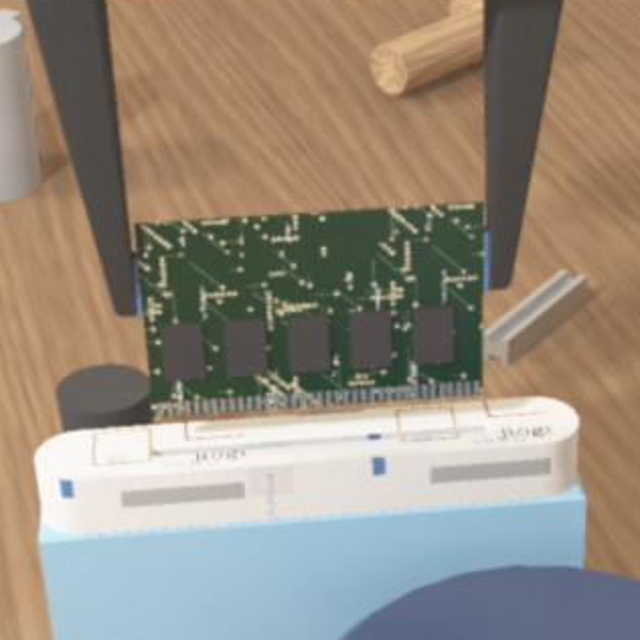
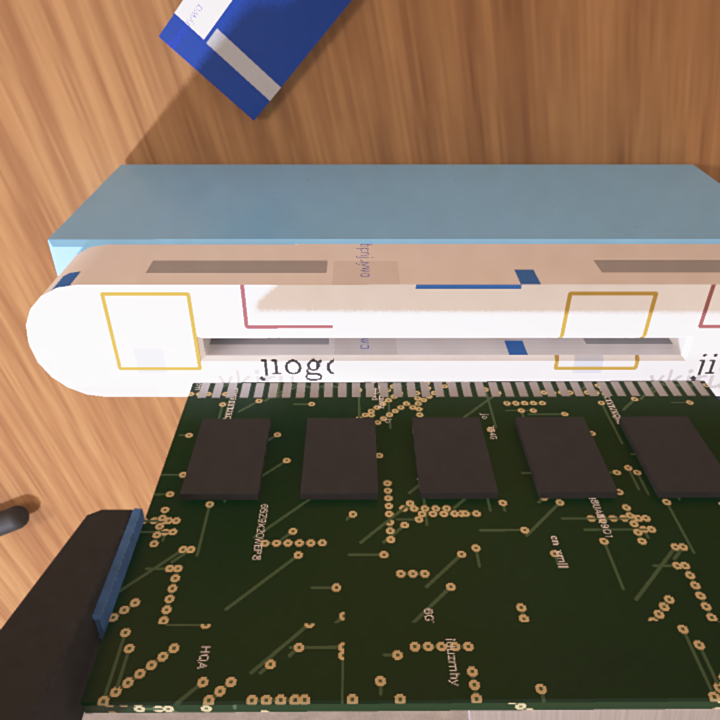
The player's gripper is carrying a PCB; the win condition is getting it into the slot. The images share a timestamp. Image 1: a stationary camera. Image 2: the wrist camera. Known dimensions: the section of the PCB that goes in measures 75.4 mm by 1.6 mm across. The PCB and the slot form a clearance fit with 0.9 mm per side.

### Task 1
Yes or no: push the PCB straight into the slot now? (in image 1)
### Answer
Yes. It's lined up and straight, so slide it straight in.
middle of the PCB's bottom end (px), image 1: (318, 405)
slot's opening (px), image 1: (322, 438)
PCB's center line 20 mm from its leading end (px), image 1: (315, 328)
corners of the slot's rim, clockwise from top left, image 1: (155, 447), (485, 422), (487, 429), (155, 455)
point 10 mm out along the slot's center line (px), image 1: (320, 401)
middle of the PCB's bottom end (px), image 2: (448, 385)
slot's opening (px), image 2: (444, 348)
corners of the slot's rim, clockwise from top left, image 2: (201, 340), (688, 339), (682, 357), (204, 357)
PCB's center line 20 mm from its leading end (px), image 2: (467, 479)
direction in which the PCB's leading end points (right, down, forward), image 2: [-0.01, -0.55, 0.83]
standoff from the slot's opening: 9.4 mm
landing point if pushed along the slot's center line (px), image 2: (441, 350)
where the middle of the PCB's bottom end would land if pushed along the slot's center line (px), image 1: (320, 439)
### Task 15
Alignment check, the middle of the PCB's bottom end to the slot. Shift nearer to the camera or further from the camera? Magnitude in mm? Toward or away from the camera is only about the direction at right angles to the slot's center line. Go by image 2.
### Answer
0.3 mm nearer
